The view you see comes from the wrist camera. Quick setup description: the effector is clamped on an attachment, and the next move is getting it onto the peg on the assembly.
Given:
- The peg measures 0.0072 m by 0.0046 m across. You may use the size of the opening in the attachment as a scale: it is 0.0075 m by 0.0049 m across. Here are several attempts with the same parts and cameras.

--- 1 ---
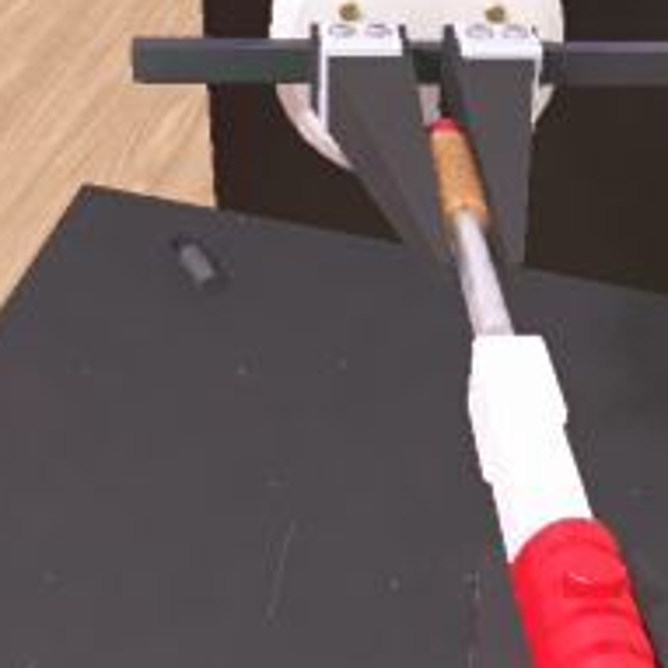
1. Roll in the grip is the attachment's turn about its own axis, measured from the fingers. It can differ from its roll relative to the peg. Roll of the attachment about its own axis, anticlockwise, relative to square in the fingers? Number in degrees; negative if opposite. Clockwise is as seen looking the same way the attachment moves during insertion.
0
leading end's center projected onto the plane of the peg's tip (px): (497,344)
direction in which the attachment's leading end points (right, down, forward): [-0.04, -0.47, 0.88]

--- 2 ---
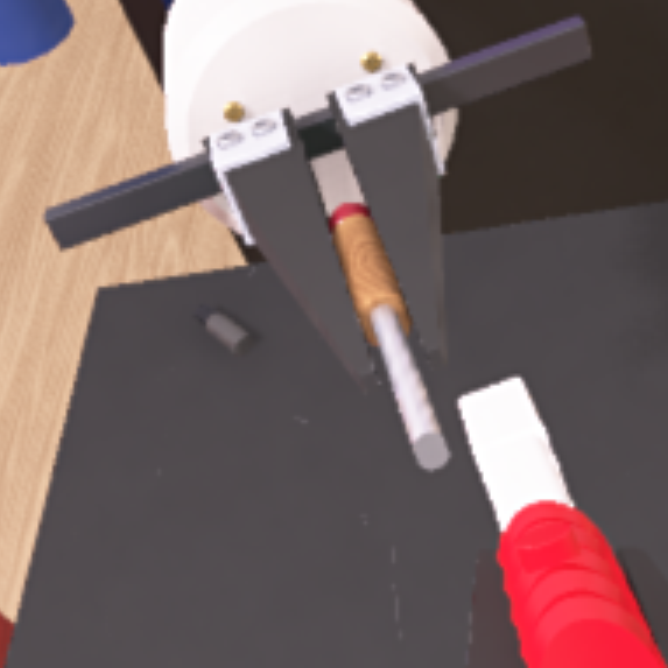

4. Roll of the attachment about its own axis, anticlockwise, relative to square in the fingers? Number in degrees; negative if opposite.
22
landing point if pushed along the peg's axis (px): (494,405)
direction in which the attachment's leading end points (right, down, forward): [-0.03, -0.25, 0.97]

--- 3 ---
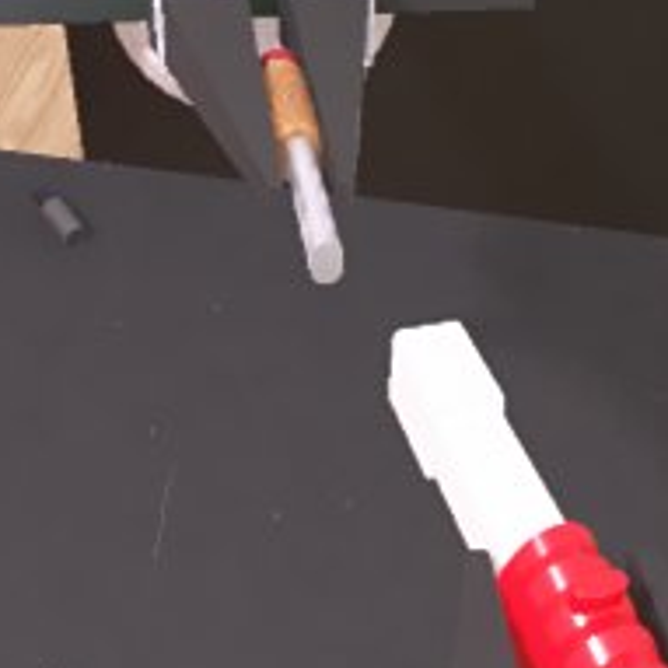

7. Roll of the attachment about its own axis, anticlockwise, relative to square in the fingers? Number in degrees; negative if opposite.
-1
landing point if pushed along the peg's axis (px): (395,279)
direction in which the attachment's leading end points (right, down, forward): [-0.29, -0.53, 0.79]

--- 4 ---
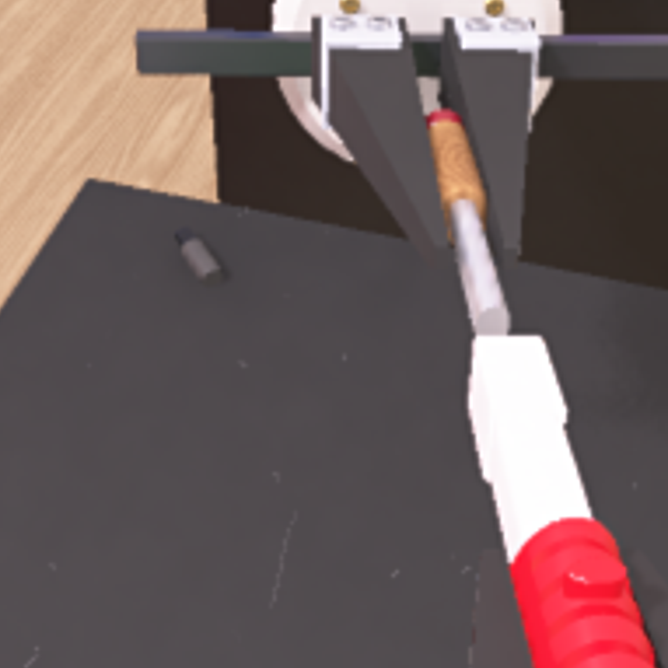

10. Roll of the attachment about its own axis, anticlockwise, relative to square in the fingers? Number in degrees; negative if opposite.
0
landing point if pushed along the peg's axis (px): (492,327)
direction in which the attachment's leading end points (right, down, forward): [-0.04, -0.47, 0.88]
